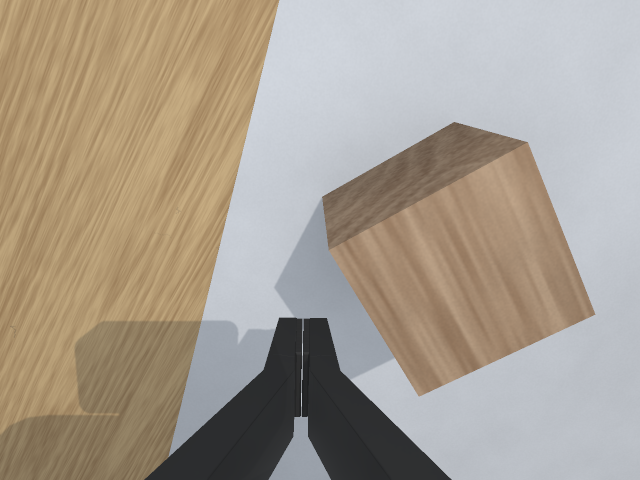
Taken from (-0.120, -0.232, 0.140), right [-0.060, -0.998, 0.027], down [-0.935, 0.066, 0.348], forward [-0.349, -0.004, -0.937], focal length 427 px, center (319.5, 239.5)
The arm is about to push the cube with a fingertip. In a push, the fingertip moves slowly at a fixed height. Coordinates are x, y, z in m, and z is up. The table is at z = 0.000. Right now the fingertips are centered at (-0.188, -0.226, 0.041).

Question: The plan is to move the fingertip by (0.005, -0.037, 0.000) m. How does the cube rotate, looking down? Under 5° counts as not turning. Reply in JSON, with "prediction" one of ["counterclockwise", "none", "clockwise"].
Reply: {"prediction": "counterclockwise"}
